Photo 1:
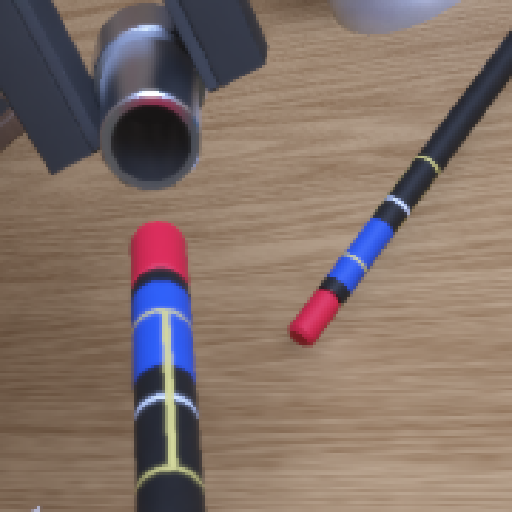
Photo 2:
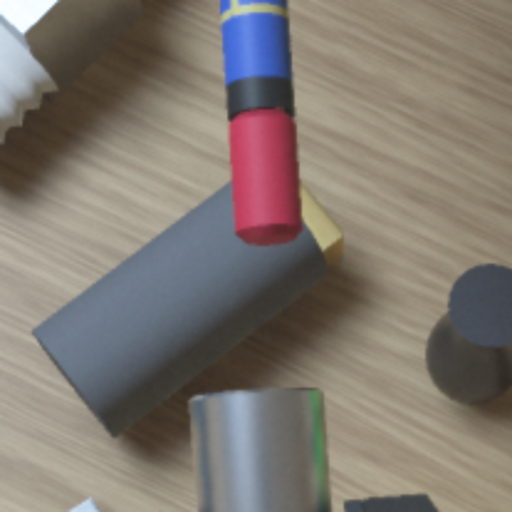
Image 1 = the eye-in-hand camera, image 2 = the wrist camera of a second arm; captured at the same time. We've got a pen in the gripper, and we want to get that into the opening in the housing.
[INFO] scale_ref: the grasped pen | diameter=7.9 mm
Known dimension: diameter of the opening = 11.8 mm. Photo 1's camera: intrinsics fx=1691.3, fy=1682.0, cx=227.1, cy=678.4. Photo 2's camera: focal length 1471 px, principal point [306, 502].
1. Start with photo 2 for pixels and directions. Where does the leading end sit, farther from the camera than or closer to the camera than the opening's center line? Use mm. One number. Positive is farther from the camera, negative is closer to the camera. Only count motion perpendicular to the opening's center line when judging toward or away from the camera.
6.7
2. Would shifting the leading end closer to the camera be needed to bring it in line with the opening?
yes
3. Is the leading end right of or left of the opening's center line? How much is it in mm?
right, 2.9 mm
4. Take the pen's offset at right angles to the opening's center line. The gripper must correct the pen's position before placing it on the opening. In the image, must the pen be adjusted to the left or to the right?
To the left
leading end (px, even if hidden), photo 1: [158, 243]
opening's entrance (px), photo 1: [150, 143]
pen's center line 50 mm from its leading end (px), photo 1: [167, 441]
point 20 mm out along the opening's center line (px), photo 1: [152, 201]
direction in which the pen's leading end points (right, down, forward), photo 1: [-0.05, -0.67, 0.74]
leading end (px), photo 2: [269, 240]
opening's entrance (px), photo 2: [256, 393]
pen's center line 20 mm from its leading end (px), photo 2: [258, 68]
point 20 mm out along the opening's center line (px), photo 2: [242, 213]
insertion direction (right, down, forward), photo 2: [0.07, 1.00, 0.01]
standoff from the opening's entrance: 18.0 mm
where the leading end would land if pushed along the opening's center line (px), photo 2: [281, 396]
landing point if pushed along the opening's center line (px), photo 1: [156, 190]
